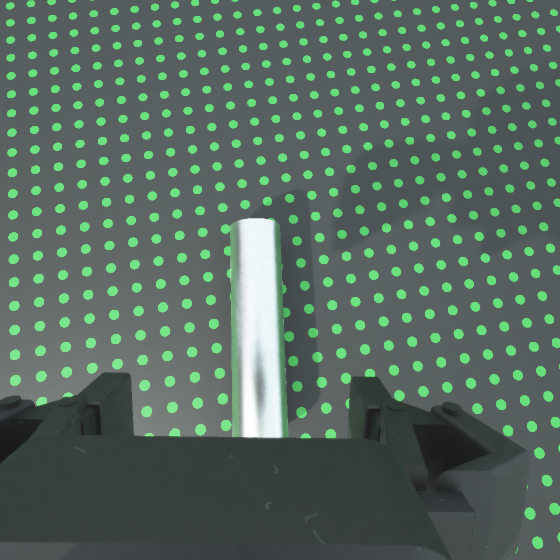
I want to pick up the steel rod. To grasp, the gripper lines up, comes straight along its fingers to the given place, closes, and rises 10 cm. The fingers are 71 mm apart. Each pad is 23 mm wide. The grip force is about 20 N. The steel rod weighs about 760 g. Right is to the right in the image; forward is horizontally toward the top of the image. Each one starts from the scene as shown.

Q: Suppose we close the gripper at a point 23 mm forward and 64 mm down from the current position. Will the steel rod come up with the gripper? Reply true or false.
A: false

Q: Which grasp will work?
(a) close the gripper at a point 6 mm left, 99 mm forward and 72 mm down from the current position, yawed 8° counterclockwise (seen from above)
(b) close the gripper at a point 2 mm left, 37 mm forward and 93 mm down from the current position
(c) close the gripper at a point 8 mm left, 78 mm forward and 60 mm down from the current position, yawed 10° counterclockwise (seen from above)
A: (b)

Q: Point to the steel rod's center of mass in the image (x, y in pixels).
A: (257, 326)

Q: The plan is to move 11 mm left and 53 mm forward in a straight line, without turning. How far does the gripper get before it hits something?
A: All the way

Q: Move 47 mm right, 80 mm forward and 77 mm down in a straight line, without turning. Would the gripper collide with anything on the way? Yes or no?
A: Yes
